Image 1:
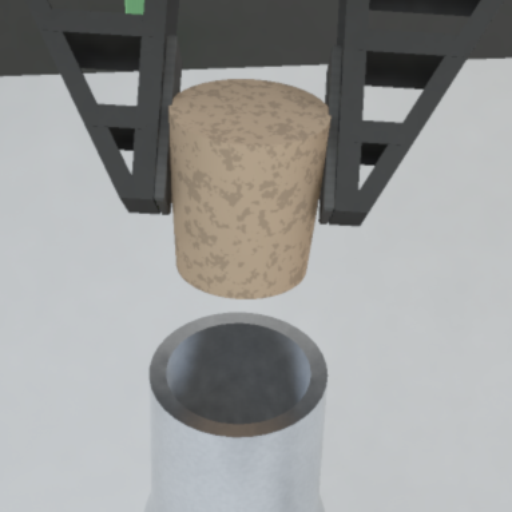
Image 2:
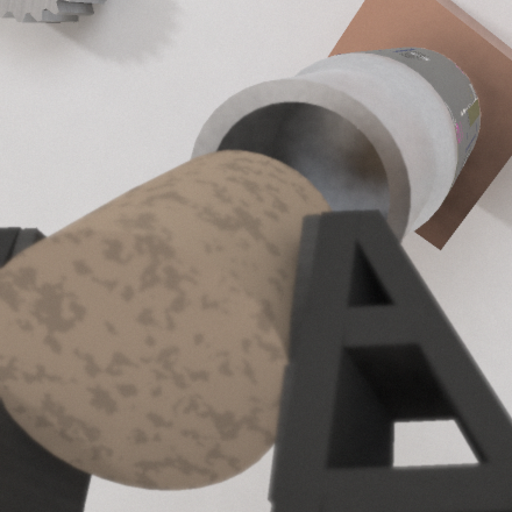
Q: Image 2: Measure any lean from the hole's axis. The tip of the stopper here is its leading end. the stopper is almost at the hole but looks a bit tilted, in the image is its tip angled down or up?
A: its tip is angled up.
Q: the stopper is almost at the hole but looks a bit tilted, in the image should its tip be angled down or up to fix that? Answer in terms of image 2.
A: its tip should be angled down.
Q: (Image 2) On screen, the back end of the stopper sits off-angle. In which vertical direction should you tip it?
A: Up
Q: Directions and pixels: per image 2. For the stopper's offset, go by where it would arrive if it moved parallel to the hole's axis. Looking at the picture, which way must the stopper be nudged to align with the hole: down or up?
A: Up
